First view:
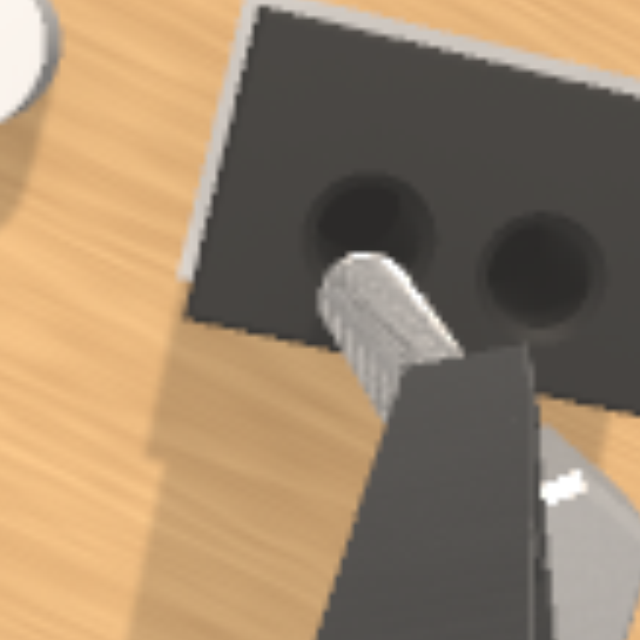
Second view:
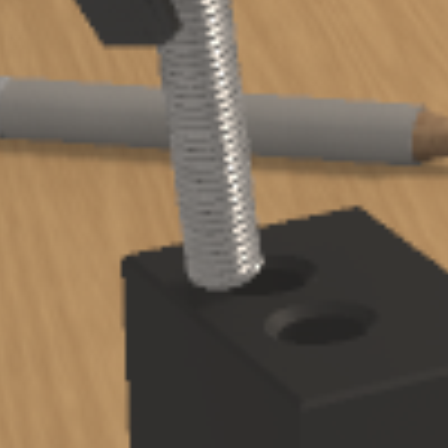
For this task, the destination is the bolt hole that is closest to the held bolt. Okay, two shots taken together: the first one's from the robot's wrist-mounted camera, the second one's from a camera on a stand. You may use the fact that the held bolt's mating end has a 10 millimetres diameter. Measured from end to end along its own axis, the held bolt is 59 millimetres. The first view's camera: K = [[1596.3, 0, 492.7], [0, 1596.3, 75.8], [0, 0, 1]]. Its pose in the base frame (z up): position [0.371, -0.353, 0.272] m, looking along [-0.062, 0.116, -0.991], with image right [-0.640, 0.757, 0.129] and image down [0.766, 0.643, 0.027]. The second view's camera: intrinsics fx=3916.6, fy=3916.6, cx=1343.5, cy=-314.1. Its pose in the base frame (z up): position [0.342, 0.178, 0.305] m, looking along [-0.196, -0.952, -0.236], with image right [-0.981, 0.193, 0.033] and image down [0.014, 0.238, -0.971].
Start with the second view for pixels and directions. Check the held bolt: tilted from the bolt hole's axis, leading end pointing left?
no

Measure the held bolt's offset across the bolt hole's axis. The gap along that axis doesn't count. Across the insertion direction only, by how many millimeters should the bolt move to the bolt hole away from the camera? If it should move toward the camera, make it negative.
+2.5 mm

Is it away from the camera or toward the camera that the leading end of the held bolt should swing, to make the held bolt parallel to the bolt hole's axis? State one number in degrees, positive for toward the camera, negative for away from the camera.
+16

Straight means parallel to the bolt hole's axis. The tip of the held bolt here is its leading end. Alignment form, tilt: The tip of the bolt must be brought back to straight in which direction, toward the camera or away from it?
The tip must be brought back 16° toward the camera.

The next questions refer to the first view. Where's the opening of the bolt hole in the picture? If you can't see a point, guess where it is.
(369, 239)

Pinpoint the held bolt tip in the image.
(363, 293)

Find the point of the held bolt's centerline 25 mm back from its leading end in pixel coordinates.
(426, 392)

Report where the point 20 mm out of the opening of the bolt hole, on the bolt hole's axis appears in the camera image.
(380, 266)

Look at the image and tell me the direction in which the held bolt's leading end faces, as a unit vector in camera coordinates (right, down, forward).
[-0.31, -0.24, 0.92]

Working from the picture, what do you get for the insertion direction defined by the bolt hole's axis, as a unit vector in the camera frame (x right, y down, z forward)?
[-0.13, -0.03, 0.99]

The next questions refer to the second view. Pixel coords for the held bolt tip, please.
(224, 267)

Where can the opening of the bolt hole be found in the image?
(262, 274)

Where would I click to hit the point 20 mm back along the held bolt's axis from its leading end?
(209, 146)

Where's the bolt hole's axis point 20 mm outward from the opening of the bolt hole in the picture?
(257, 134)

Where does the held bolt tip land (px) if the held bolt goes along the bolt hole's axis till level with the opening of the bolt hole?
(225, 284)

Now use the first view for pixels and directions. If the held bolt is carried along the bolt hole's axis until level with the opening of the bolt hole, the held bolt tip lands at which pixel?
(362, 290)
